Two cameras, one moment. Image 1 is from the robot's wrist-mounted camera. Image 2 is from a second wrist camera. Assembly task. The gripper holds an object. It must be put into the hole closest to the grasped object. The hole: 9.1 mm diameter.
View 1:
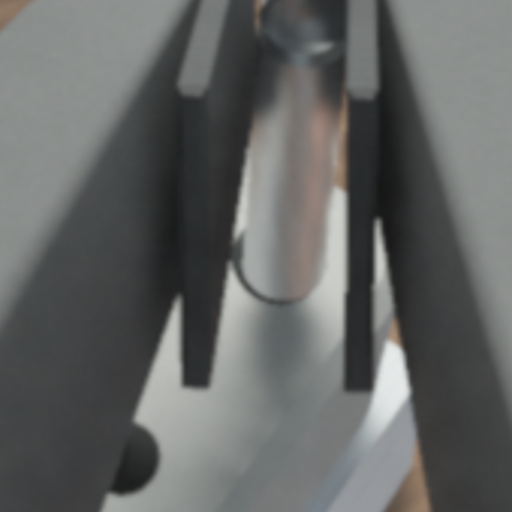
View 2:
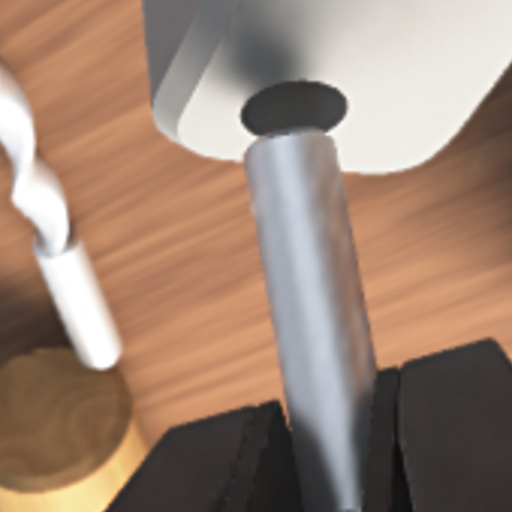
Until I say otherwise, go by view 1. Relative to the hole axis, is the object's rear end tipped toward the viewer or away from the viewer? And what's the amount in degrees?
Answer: away, 15 degrees
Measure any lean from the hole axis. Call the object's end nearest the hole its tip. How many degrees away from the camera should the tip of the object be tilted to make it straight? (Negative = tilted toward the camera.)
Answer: 15°
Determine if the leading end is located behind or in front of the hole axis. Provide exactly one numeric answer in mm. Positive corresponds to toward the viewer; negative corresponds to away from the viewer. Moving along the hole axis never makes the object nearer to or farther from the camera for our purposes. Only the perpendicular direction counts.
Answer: 3.1
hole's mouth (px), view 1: [279, 258]
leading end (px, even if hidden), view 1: [283, 270]
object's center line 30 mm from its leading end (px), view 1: [303, 34]
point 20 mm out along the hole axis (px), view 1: [288, 163]
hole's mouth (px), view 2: [294, 112]
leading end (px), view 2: [287, 140]
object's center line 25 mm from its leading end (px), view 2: [342, 446]
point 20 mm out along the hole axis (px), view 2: [324, 326]
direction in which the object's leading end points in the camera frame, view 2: [-0.18, -0.96, 0.22]
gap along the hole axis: 4.6 mm
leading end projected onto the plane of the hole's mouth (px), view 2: [280, 93]
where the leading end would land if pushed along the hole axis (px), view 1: [281, 289]
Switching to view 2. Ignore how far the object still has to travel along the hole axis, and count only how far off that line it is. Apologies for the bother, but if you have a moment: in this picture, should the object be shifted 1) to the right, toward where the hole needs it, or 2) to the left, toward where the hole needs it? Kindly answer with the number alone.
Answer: 1
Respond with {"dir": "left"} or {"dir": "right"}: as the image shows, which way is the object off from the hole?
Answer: {"dir": "left"}
